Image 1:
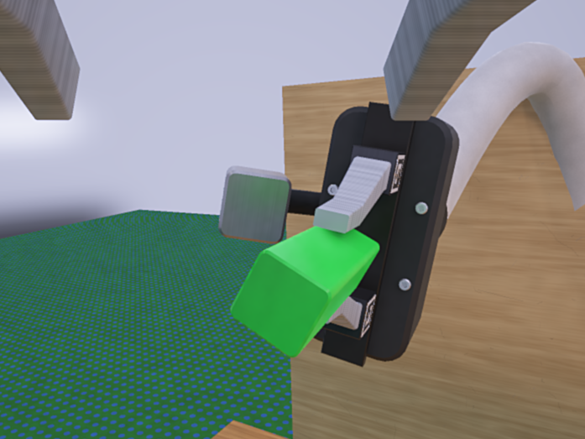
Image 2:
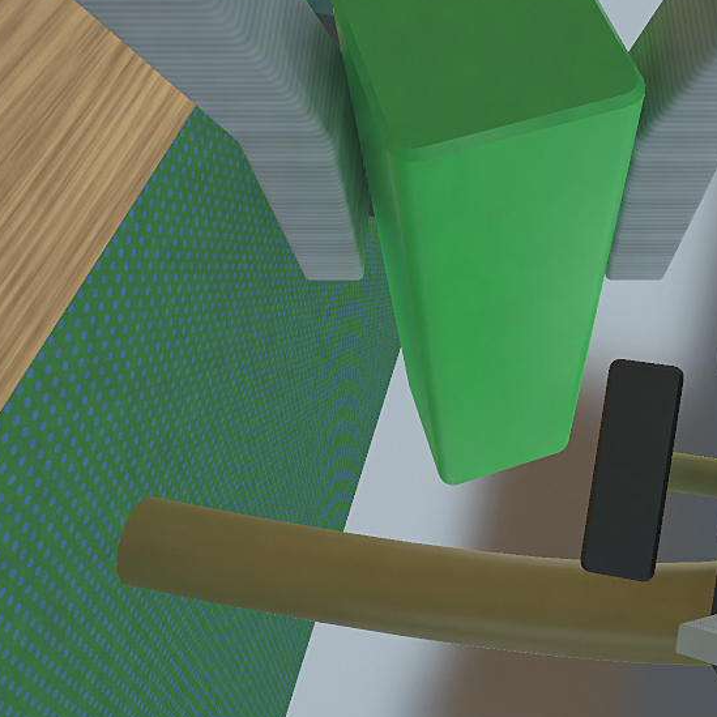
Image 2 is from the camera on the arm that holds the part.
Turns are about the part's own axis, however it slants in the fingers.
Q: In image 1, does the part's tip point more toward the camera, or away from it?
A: Toward
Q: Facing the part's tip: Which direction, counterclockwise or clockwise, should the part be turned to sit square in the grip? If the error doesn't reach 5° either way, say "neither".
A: Counterclockwise
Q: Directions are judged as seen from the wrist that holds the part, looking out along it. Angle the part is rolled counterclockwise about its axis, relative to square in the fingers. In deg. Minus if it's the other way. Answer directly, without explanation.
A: 18.6
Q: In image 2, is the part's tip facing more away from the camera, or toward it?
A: Away
